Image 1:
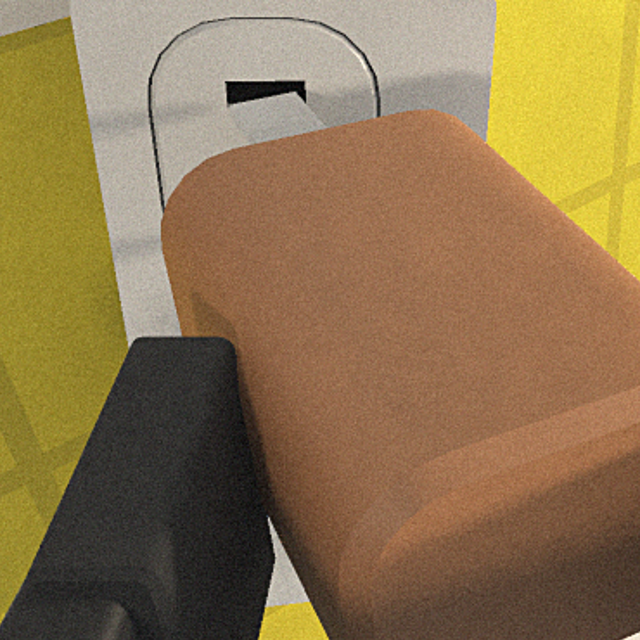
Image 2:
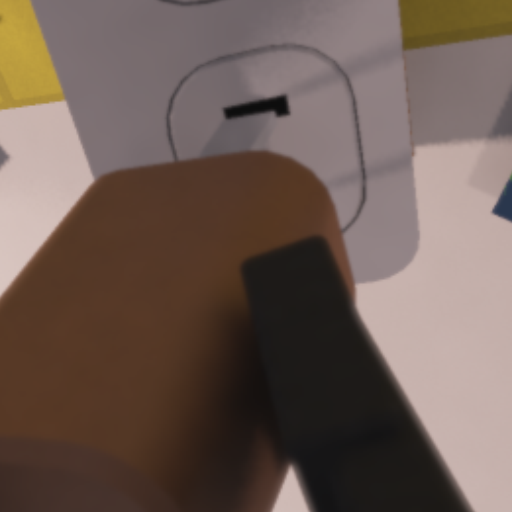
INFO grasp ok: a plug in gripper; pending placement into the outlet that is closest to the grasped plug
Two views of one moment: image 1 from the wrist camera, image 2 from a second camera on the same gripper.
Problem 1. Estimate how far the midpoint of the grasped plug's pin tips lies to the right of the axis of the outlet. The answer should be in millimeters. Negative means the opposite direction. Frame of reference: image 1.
0.0
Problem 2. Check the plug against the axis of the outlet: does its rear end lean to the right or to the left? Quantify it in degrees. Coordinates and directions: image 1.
15° right
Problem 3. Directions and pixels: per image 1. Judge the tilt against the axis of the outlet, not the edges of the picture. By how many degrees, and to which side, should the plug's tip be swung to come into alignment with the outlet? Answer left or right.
15 degrees, right
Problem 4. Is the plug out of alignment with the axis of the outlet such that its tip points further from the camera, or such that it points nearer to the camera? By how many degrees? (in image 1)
1° nearer
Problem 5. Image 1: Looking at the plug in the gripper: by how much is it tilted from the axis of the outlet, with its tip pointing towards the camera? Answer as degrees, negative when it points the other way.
1
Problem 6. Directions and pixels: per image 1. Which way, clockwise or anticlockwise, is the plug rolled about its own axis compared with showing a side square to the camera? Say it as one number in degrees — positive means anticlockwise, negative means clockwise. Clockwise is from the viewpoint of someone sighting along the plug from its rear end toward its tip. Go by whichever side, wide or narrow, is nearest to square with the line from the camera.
-26
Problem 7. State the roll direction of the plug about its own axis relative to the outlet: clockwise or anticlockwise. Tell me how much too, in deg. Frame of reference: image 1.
4° anticlockwise
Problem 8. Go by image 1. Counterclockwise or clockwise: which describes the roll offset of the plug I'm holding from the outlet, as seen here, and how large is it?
Counterclockwise, 4°.
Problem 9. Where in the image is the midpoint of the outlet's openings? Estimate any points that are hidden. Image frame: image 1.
(270, 156)
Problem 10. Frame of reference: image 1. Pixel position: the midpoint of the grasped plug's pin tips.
(271, 166)
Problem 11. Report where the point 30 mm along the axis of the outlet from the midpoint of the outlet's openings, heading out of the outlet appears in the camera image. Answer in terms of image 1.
(295, 331)
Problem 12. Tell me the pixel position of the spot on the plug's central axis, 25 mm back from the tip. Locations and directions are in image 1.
(371, 299)
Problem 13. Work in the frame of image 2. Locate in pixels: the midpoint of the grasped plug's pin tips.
(265, 168)
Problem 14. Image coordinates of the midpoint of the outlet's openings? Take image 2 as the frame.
(266, 160)
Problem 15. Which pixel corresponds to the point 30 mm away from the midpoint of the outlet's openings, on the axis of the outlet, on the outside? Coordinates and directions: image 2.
(247, 314)
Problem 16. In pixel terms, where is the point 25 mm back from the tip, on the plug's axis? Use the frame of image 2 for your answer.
(187, 300)
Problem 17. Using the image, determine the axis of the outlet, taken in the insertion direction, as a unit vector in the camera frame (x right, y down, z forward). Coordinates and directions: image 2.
[0.21, -0.68, 0.70]
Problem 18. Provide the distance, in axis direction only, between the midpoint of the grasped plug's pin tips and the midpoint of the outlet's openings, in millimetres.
2.1
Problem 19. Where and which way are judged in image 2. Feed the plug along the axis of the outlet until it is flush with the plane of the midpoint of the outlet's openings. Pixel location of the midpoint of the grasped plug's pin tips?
(266, 160)
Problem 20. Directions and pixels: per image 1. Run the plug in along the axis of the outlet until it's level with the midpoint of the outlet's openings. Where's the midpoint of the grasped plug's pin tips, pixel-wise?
(270, 156)
